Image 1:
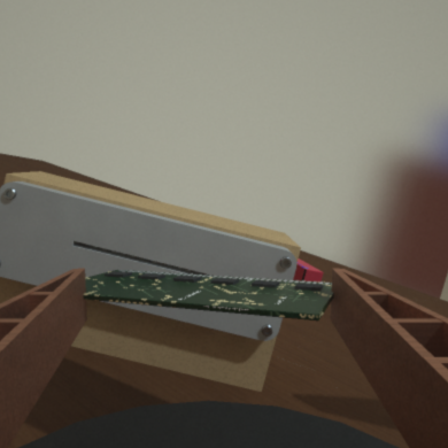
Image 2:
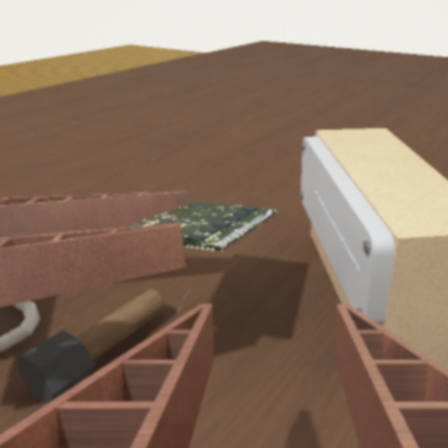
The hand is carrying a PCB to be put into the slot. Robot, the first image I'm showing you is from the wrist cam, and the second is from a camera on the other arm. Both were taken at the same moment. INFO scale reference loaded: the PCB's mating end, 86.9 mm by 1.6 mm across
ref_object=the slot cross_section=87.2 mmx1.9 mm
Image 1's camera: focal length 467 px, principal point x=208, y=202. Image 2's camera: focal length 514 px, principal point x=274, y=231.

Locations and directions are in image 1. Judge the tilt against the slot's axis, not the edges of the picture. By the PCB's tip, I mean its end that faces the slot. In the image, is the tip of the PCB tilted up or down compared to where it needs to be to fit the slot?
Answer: down

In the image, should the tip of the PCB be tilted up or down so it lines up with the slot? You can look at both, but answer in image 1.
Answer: up

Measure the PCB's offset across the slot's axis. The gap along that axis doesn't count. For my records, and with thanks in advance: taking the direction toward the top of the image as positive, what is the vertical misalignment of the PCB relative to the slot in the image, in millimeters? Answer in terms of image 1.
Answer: +5.3 mm

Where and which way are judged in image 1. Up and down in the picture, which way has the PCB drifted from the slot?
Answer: Up

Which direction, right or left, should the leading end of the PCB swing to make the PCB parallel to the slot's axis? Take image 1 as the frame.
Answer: Left

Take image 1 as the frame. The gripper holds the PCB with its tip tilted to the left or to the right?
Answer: The tip is tilted to the right.

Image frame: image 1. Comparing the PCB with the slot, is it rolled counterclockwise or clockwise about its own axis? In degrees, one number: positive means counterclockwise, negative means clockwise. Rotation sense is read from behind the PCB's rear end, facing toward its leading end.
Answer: 15
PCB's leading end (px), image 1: x=218, y=277
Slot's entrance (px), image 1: x=166, y=266
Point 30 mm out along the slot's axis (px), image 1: x=159, y=283
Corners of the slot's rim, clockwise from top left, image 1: x=77, y=242, x=255, y=286, x=253, y=290, x=76, y=246
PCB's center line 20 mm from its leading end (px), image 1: x=196, y=287
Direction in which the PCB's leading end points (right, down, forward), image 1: [0.37, 0.00, 0.93]
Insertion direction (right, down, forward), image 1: [-0.01, -0.09, 1.00]
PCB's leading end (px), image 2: x=255, y=226
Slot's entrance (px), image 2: x=333, y=222
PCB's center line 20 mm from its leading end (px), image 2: x=212, y=222
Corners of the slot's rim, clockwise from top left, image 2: x=315, y=188, x=358, y=263, x=357, y=267, x=315, y=191
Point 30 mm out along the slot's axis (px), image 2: x=274, y=225
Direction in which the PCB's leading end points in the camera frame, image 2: [0.97, 0.11, -0.22]
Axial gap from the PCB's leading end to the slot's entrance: 41.8 mm
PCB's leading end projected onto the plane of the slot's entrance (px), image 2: x=346, y=221
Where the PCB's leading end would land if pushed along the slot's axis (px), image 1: x=215, y=255

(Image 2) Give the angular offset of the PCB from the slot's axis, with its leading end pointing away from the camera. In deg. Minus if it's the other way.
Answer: -21

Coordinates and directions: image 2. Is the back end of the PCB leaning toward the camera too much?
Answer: No
